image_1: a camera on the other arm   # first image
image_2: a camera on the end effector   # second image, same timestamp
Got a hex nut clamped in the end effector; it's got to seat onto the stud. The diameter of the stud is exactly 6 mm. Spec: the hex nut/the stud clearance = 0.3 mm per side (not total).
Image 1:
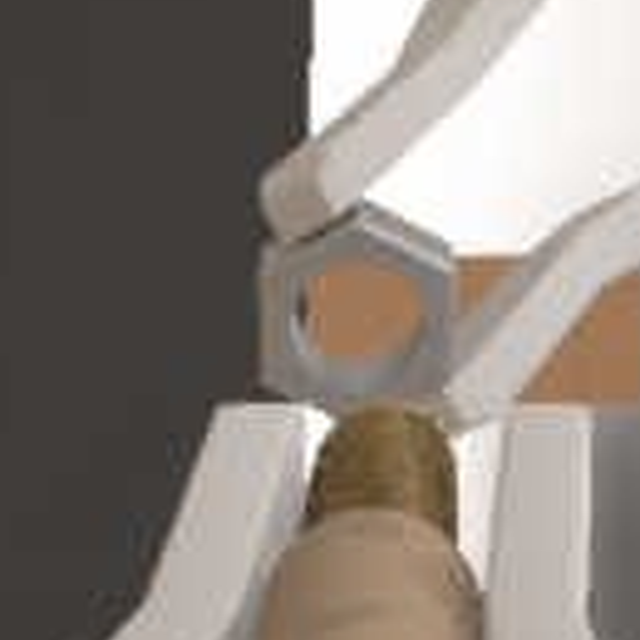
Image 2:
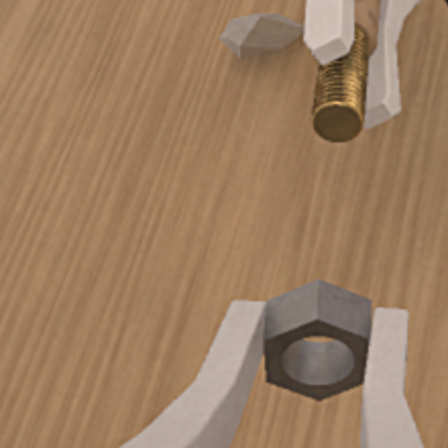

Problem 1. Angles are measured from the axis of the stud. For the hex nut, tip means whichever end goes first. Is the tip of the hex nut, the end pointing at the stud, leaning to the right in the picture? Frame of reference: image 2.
No
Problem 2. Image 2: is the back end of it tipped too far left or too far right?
right
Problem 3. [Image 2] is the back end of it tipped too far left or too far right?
right
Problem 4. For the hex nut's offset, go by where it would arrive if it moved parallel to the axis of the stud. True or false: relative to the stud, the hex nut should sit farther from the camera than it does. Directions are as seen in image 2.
False
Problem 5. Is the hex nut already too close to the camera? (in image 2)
No
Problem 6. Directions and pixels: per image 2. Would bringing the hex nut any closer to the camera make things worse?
No
